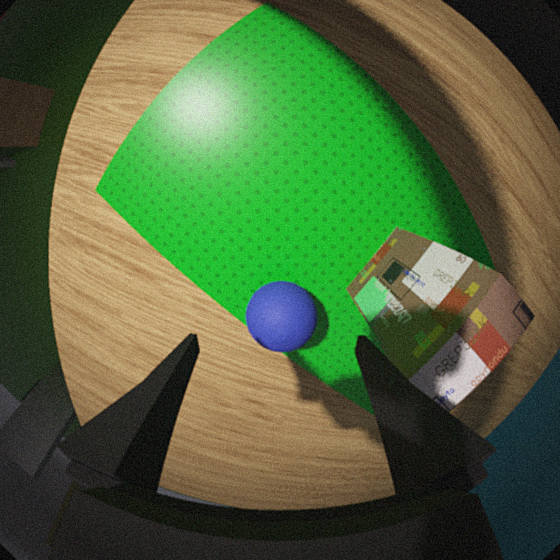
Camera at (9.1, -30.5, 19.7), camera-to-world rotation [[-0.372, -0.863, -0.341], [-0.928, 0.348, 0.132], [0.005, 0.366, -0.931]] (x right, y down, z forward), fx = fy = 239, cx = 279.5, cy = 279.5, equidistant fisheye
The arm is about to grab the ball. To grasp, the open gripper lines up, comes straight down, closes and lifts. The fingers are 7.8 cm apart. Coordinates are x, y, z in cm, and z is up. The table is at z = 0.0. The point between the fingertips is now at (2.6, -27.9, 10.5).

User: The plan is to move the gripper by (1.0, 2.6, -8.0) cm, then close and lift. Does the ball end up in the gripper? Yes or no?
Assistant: No
